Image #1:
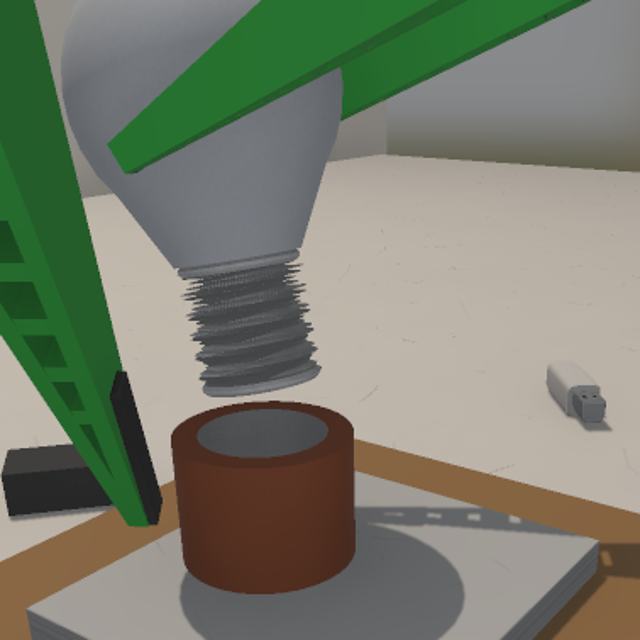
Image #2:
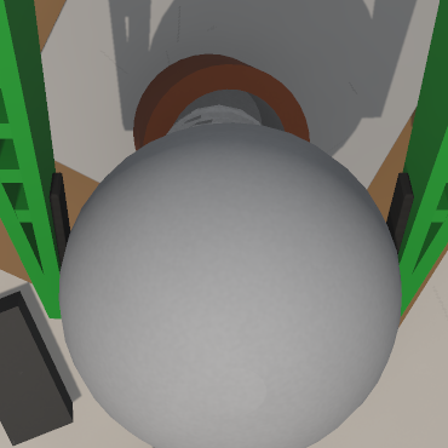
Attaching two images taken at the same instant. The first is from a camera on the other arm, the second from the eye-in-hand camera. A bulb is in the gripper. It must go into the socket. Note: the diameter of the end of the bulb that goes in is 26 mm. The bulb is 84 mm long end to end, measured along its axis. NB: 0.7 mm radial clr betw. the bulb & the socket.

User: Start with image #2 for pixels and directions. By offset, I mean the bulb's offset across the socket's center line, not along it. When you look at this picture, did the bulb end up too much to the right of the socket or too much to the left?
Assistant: left
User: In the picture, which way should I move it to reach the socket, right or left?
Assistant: right
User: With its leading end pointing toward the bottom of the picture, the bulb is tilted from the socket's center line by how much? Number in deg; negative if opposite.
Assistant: -10
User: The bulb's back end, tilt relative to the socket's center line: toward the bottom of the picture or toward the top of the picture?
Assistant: Down
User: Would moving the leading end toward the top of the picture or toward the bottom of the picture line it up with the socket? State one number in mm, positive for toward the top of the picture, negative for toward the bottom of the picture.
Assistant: 0
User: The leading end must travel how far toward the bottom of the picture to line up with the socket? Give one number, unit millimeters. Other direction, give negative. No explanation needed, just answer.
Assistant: 0
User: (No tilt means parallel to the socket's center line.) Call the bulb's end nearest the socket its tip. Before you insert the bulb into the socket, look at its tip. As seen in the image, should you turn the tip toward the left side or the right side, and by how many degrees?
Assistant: The left side, 8 degrees
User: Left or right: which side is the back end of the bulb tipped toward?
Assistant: Left
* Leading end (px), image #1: (262, 383)
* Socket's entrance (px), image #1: (263, 431)
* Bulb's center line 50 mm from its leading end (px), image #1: (213, 132)
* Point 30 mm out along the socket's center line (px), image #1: (254, 289)
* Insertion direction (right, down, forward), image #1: [0.00, 0.90, 0.43]
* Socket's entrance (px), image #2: (227, 151)
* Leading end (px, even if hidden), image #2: (216, 161)
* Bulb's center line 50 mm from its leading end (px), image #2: (226, 270)
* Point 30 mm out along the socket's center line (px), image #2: (255, 179)
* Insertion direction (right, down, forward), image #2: [-0.13, -0.33, 0.94]
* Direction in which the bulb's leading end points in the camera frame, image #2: [0.00, -0.48, 0.88]
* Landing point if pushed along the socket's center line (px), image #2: (209, 153)
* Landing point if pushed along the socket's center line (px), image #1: (265, 424)
